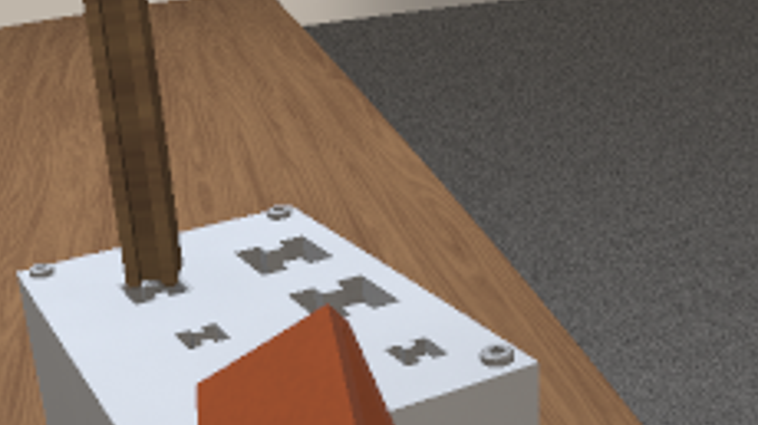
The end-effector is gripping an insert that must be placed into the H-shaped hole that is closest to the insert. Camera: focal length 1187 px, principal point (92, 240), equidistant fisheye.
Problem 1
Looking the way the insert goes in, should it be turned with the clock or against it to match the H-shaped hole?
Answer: Against it
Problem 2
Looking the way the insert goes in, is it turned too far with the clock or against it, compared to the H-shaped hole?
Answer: With it
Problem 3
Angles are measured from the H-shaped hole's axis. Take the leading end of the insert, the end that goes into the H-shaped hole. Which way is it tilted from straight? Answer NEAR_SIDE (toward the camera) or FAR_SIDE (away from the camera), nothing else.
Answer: FAR_SIDE
